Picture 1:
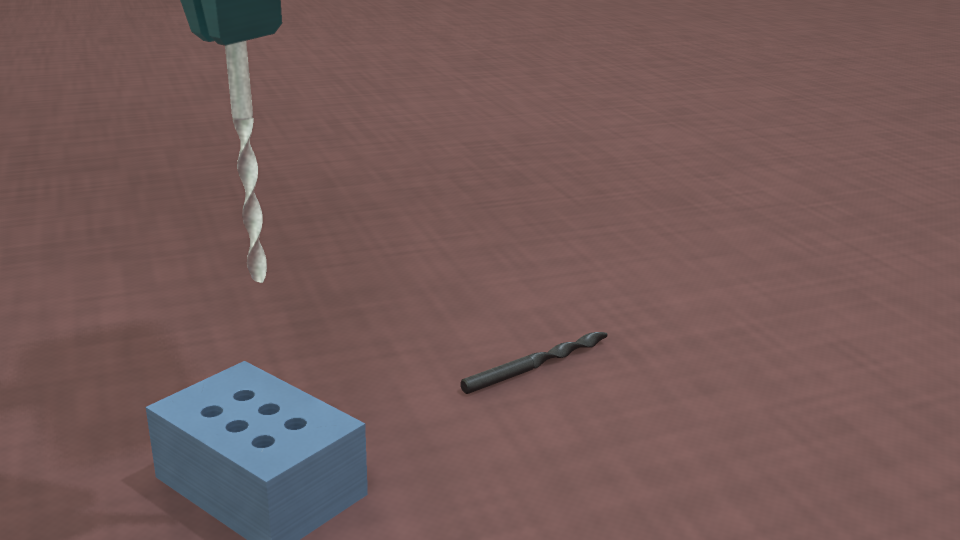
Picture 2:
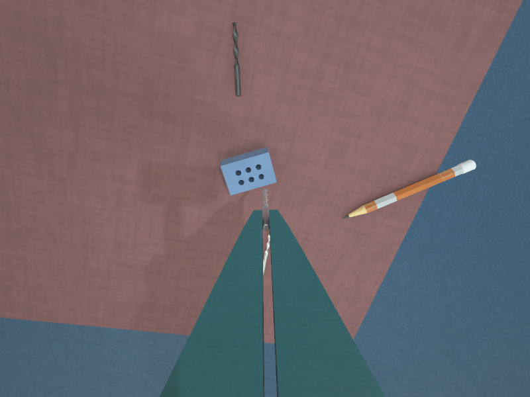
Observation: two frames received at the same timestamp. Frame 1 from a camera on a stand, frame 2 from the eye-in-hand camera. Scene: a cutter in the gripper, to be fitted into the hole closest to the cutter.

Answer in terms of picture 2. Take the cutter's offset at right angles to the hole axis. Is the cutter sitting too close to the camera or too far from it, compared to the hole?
Too close

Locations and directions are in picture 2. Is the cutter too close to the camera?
Yes.

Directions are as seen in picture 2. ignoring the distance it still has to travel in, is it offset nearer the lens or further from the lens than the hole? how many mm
nearer the lens, 2 mm

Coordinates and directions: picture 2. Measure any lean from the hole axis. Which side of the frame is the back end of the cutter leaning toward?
Left

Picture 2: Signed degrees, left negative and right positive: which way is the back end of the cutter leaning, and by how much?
-4°

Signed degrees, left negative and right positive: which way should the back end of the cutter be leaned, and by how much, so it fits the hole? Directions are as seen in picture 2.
+4°

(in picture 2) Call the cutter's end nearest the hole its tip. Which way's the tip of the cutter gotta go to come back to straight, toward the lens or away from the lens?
Toward

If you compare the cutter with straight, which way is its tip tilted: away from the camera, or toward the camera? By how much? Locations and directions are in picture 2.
Away from the camera, 2 degrees
